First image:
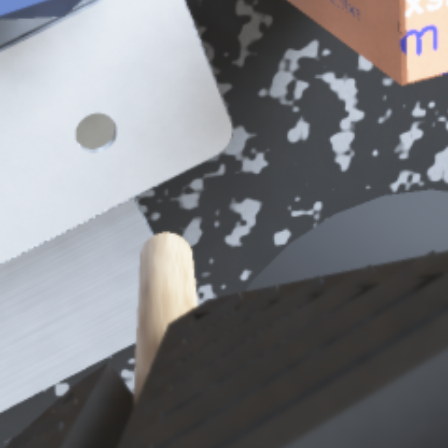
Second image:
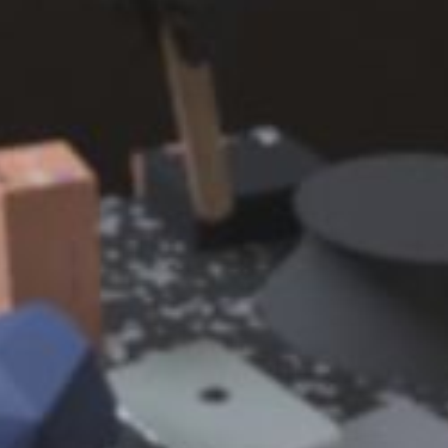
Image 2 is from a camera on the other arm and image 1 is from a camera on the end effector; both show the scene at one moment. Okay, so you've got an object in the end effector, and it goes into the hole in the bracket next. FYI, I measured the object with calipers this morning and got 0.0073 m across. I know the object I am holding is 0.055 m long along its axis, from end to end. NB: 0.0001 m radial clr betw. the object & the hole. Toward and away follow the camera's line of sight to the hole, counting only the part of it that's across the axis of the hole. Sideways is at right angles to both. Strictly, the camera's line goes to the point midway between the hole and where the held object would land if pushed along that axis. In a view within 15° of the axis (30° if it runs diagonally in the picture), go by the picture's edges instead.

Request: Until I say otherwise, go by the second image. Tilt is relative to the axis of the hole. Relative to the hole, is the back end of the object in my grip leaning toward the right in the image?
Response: No
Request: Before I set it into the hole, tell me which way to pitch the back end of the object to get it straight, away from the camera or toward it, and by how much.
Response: Away from the camera by 18°
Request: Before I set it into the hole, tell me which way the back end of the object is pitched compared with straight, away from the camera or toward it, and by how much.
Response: Toward the camera by 18°
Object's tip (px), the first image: [166, 257]
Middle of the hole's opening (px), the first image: [96, 133]
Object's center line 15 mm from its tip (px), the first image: [167, 294]
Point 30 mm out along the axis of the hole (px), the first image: [141, 209]
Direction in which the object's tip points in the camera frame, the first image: [-0.01, -0.32, 0.95]
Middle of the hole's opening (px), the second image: [214, 395]
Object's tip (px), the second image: [213, 207]
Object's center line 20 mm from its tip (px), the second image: [200, 131]
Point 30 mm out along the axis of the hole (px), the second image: [214, 275]
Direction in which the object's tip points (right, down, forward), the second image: [0.13, 0.64, 0.76]
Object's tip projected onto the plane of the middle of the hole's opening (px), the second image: [213, 397]
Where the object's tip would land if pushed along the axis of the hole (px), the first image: [92, 131]
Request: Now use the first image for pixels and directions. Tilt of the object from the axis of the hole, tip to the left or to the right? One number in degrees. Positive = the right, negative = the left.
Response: 9
